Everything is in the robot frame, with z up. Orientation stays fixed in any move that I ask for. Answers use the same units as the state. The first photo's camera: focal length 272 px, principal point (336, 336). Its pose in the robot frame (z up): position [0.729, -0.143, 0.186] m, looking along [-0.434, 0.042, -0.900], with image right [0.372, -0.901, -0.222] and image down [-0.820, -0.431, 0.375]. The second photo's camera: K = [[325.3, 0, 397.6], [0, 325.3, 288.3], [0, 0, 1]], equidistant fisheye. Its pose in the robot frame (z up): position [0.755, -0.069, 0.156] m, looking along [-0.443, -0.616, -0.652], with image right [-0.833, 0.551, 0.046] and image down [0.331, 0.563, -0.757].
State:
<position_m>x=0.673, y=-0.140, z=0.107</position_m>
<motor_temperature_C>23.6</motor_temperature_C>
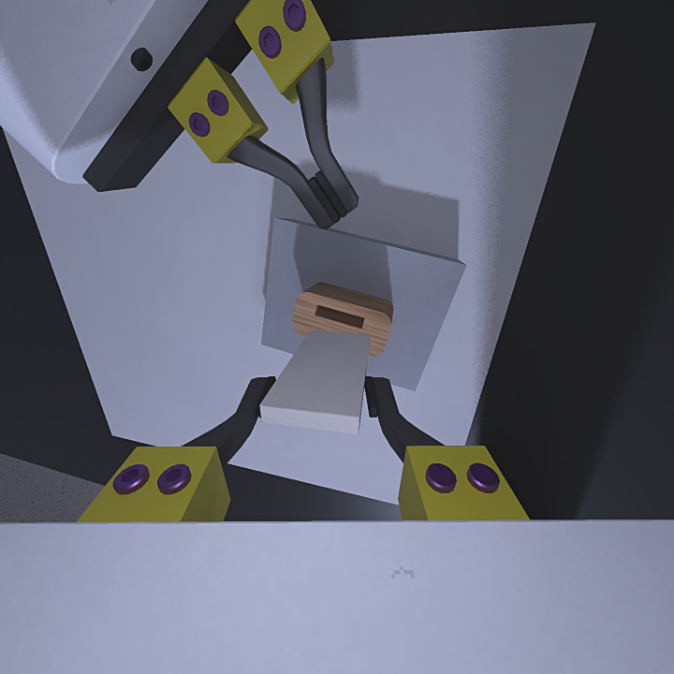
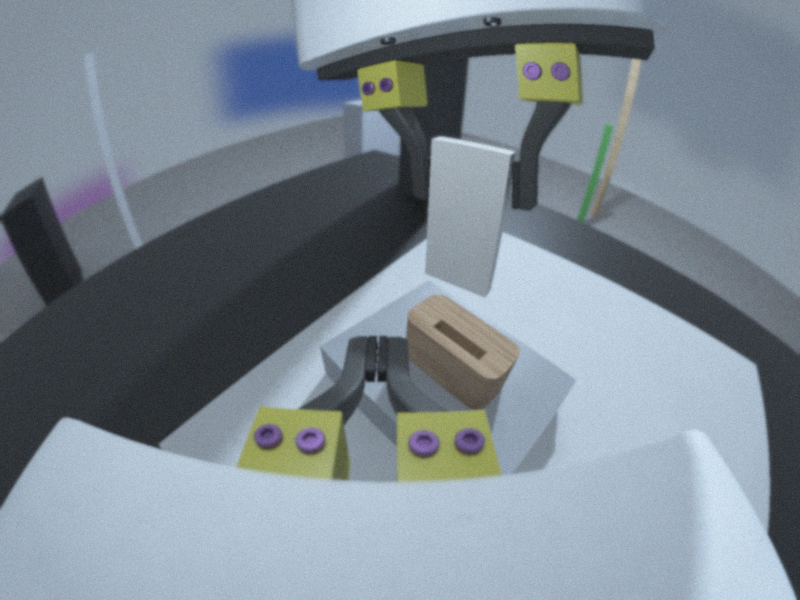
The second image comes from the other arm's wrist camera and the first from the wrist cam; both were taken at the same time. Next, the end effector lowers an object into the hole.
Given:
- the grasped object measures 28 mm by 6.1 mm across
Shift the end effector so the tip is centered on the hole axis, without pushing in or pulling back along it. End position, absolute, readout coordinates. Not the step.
x=0.670, y=-0.133, z=0.107
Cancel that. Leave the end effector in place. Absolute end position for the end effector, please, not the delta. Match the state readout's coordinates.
x=0.673, y=-0.140, z=0.107
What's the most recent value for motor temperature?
23.6 C
